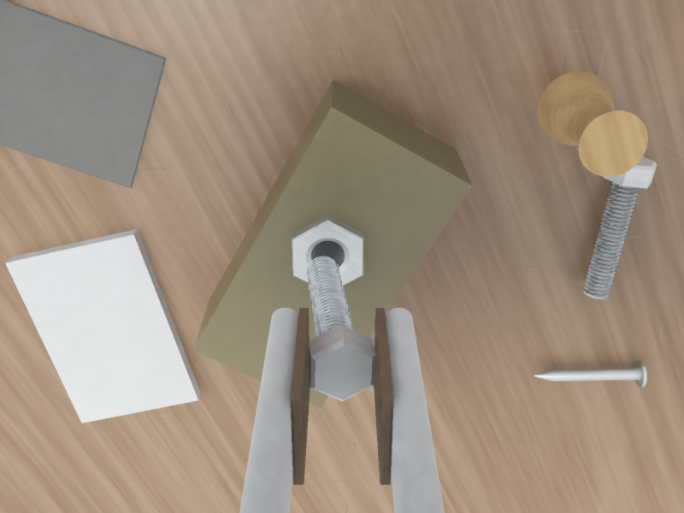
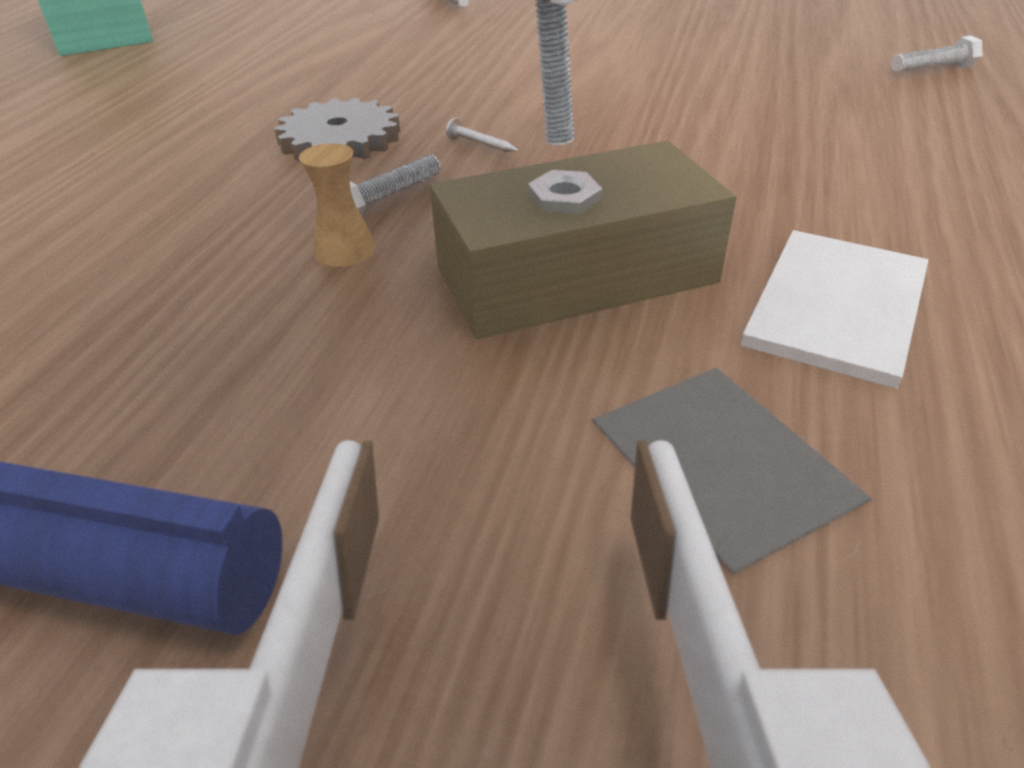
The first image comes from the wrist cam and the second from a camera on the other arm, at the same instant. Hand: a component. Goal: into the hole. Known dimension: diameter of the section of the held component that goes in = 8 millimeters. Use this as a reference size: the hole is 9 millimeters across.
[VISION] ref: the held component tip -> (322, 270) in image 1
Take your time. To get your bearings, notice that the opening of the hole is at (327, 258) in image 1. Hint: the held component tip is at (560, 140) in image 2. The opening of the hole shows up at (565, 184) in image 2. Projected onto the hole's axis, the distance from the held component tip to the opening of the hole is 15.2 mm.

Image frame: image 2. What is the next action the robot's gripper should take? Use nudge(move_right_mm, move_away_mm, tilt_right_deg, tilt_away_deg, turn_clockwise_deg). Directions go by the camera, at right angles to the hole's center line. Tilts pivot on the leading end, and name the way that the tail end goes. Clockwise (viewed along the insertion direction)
nudge(1.7, 4.0, 5, -4, 0)
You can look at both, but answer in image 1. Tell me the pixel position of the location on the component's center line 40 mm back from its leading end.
(341, 362)
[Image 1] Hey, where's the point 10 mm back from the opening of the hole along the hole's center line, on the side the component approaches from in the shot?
(327, 275)
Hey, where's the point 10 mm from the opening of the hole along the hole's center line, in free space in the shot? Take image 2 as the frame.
(566, 152)
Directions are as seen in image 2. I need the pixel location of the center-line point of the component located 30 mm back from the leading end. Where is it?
(551, 21)
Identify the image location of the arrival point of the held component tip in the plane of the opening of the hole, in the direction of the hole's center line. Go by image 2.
(558, 191)
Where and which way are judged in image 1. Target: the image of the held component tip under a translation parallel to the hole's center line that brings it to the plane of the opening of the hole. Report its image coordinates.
(323, 243)
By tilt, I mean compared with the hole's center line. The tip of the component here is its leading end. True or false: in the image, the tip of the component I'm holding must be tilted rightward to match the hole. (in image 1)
True
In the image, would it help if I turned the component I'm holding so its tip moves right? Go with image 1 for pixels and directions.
Yes
